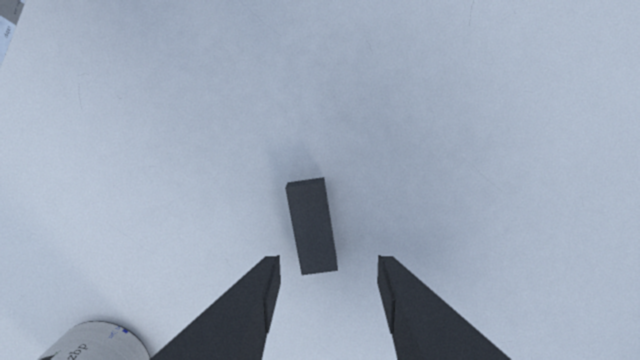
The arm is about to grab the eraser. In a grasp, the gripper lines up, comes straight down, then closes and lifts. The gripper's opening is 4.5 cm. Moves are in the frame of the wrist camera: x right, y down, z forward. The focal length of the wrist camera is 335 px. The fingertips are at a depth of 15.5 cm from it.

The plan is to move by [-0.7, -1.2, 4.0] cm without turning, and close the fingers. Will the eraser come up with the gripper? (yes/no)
no

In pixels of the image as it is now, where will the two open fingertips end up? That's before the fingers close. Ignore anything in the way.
[277, 230] and [354, 229]

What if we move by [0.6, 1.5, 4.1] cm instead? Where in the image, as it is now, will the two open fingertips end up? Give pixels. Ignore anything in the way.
[298, 276] and [375, 276]

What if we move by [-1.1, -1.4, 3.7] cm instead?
[268, 228] and [346, 227]

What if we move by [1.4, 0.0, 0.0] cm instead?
[310, 269] and [407, 268]
